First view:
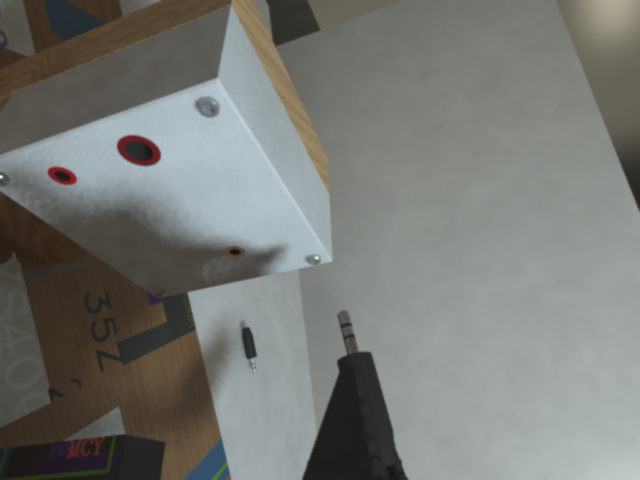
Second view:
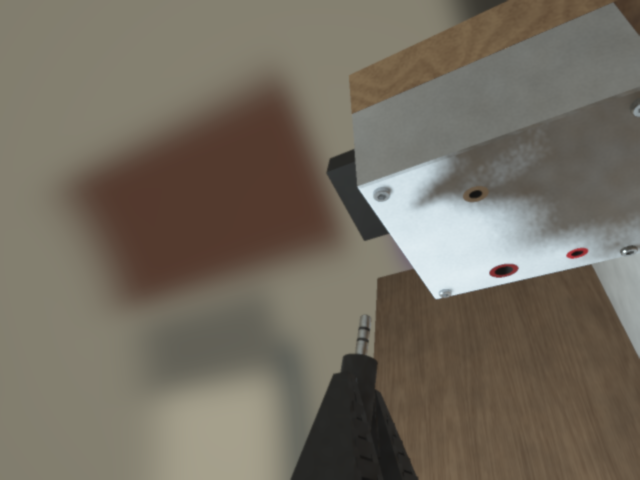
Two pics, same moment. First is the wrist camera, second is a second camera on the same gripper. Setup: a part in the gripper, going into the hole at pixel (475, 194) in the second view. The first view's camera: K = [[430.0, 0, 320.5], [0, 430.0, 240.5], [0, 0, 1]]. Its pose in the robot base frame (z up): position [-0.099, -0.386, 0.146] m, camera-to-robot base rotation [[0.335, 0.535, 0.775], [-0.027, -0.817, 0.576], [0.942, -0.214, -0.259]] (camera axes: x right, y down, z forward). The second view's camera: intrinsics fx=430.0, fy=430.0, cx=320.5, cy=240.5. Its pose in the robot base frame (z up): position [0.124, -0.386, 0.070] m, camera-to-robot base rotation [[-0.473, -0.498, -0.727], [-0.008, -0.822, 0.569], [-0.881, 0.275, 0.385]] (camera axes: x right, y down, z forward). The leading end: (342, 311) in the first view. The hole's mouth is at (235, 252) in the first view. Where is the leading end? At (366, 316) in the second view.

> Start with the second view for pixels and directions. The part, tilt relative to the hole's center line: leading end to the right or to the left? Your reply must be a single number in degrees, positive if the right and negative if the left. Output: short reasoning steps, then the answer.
Leading end at (366, 316)
10 mm back along its center line: (361, 347)
If it were straight, that would be at (368, 348)
The difference has a component of 6.0 px to the left
At about 3.44 px/mm, that's 6.0 / 3.44 = 1.7 mm
Its tail end leans asin(1.7 / 10) = 10° that way, so its leading end points to the right
=> +10
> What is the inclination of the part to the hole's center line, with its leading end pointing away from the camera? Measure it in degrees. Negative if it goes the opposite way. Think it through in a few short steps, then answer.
Leading end at (366, 316)
10 mm back along its center line: (361, 347)
If it were straight, that would be at (368, 348)
The difference has a component of 1.1 px nearer to the camera
At about 1.38 px/mm, that's 1.1 / 1.38 = 0.8 mm
Its tail end leans asin(0.8 / 10) = 5° that way, so its leading end points further from the camera
=> +5
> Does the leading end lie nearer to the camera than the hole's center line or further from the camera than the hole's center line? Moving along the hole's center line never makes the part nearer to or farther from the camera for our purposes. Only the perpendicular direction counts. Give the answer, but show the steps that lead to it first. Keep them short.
The second view: leading end at (366, 316), hole at (475, 194)
The first view: leading end at (342, 311), hole at (235, 252)
Let g be the gap along the axis, d the offset away from the second view's camera, and s the offset to the right in the second view
s ≈ -38.0 mm
In the second view it looks 26.4 mm out along the axis: 0.79 g + 0.6 d + 0.1 s = 26.4
In the first view it looks 14.5 mm out along the axis: 0.84 g - 0.52 d + 0.18 s = 14.5
Solving: g = 31.2 mm, d = 9.3 mm
=> Further
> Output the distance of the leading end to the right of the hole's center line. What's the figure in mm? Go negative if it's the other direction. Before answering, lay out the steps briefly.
Leading end at (366, 316), hole at (475, 194)
Gap along the axis ≈ 31.5 mm
Pushed straight in, it lands at (359, 231)
Its miss has a component of 120.0 px to the left
Scale that way ≈ 3.16 px/mm
Offset = 120.0 / 3.16 = 38.0 mm
=> -38.0
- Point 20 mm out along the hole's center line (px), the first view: (229, 301)
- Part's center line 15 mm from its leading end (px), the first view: (355, 361)
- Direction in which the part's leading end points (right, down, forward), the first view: [-0.21, -0.83, 0.52]
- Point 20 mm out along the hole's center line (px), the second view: (490, 248)
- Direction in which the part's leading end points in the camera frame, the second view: [0.18, -0.79, 0.58]
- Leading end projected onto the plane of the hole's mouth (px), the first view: (337, 226)
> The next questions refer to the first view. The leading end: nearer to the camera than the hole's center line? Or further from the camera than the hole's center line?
Nearer
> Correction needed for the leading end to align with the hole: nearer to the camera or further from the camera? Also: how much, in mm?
Further, 16.9 mm
